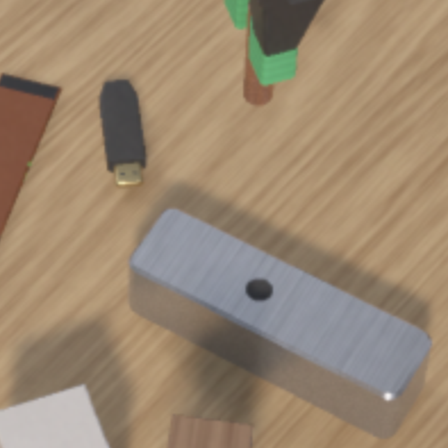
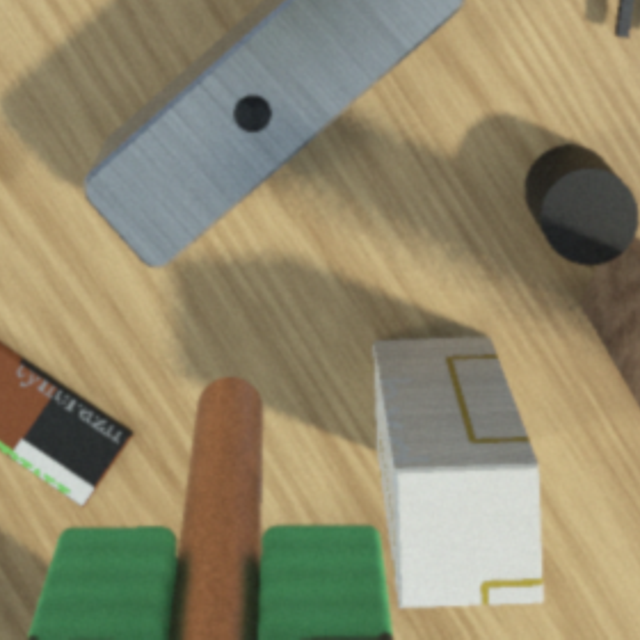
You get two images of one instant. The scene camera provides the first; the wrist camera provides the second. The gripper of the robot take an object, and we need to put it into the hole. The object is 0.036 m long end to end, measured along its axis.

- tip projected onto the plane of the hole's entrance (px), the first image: (245,295)
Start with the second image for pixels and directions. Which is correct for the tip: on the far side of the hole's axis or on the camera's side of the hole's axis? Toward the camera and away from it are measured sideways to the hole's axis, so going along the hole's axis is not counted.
far side
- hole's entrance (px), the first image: (259,289)
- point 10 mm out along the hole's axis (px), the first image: (260,269)
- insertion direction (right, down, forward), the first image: [0.00, 0.63, 0.78]
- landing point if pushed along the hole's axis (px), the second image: (255,134)
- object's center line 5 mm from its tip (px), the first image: (258,83)
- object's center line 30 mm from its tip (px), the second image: (214,634)
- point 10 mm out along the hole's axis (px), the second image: (250,130)
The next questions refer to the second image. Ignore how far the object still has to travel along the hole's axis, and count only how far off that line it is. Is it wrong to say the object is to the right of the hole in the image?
No
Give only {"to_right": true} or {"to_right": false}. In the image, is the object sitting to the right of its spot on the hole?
{"to_right": true}
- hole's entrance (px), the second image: (252,113)
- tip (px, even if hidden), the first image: (258,96)
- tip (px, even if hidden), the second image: (230,404)
